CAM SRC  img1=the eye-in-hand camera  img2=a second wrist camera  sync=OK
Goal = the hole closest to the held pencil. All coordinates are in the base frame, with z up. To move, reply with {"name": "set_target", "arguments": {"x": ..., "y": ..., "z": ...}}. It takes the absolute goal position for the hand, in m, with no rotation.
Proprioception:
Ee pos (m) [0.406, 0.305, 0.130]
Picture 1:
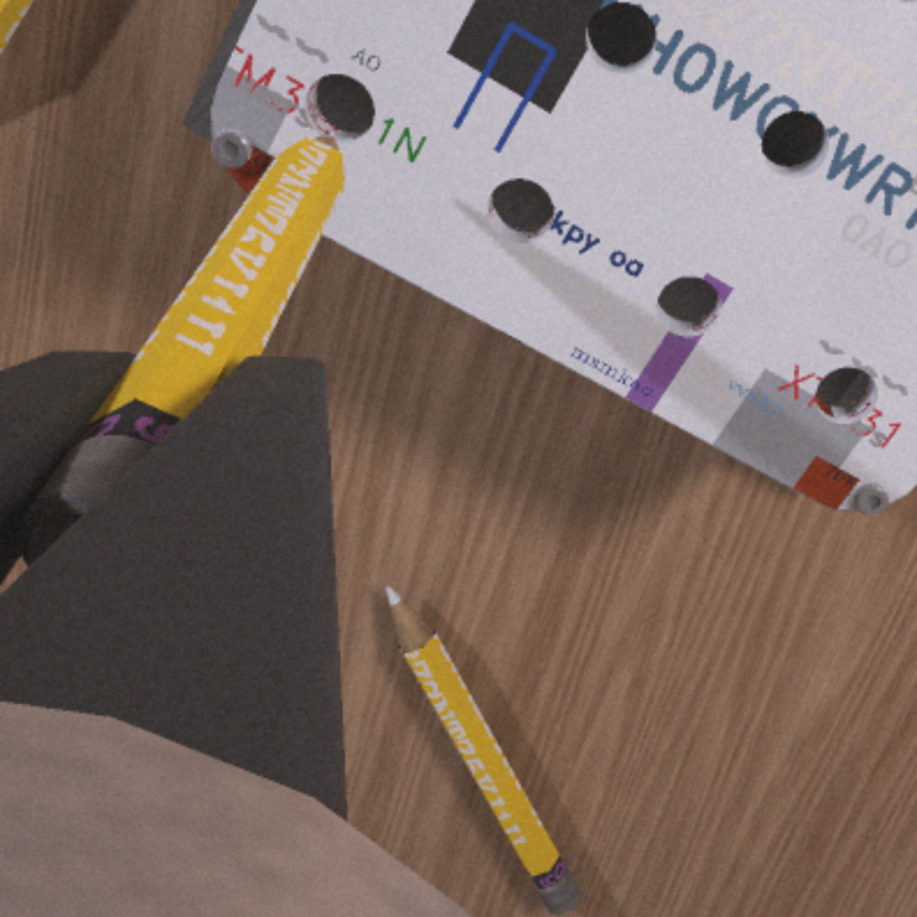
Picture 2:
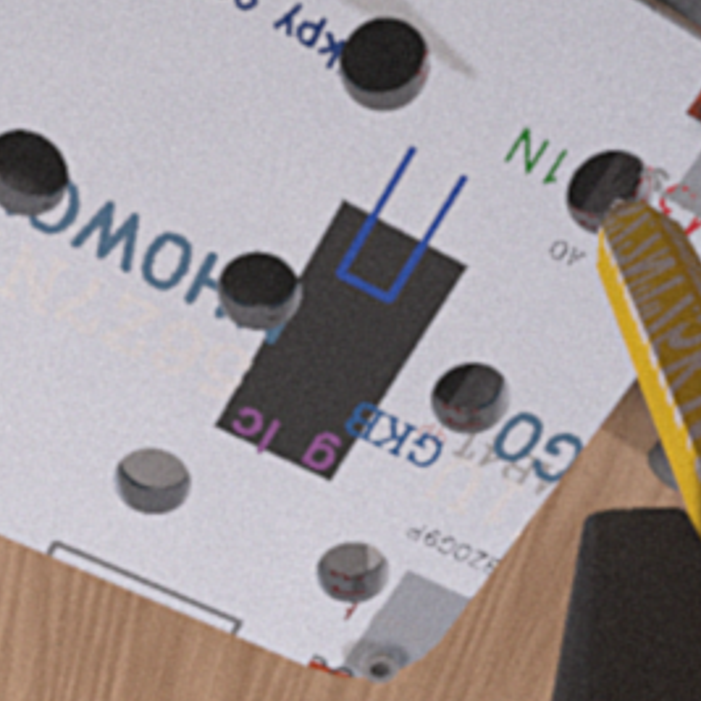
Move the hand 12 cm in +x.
{"name": "set_target", "arguments": {"x": 0.526, "y": 0.305, "z": 0.130}}
